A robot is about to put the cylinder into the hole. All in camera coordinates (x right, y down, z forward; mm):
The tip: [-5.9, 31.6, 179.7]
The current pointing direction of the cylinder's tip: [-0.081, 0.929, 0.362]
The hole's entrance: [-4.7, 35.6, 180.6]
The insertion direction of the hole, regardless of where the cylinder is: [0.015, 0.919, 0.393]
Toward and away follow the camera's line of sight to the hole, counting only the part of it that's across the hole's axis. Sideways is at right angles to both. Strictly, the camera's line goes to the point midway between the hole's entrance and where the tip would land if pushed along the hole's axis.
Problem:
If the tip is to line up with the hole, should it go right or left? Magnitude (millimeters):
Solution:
1.1 mm right
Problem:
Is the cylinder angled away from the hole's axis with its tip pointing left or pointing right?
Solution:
left
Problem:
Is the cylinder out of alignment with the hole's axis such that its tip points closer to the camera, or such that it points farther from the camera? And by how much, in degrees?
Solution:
2 degrees closer
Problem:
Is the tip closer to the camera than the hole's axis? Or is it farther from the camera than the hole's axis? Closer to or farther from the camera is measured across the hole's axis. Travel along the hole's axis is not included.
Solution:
farther
